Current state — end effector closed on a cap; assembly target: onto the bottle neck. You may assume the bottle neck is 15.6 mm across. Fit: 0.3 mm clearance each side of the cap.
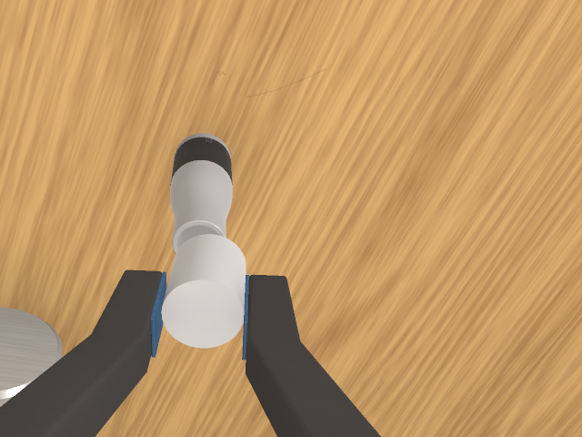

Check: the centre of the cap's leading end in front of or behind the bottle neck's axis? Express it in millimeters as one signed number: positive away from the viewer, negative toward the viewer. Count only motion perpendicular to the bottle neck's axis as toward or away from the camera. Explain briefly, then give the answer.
Leading end at (210, 265), bottle neck at (199, 244)
Gap along the axis ≈ 9.3 mm
Pushed straight on, it lands at (210, 247)
Its miss has a component of 3.2 px away from the viewer
Scale that way ≈ 2.93 px/mm
Offset = 3.2 / 2.93 = 1.1 mm
Final answer: 1.1
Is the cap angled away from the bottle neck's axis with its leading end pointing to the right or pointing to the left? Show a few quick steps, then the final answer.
Leading end at (210, 265)
20 mm back along its center line: (204, 306)
If it were straight, that would be at (209, 310)
The difference has a component of 5.4 px to the left
At about 4.05 px/mm, that's 5.4 / 4.05 = 1.3 mm
Its back end leans asin(1.3 / 20) = 4° that way, so its leading end points to the right
Final answer: Right
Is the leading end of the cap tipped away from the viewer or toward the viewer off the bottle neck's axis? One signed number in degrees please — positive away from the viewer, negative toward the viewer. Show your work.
If it were straight, the cap would be seen about 34° from end-on
It's seen about 31° from end-on
Its back end leans 34 - 31 = 3° toward the viewer, so its leading end points away from the viewer
Final answer: 3
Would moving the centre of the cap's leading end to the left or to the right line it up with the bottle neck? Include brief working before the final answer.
Leading end at (210, 265), bottle neck at (199, 244)
Gap along the axis ≈ 9.3 mm
Pushed straight on, it lands at (210, 247)
Its miss has a component of 10.9 px to the right
Scale that way ≈ 3.48 px/mm
Offset = 10.9 / 3.48 = 3.1 mm
Final answer: Left
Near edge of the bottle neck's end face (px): (199, 220)
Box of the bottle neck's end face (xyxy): [172, 220, 226, 266]
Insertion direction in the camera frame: [-0.11, -0.49, 0.86]
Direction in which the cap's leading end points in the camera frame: [-0.04, -0.44, 0.90]
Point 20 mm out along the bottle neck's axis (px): (197, 284)
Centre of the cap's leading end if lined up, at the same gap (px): (198, 261)
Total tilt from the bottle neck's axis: 5 deg
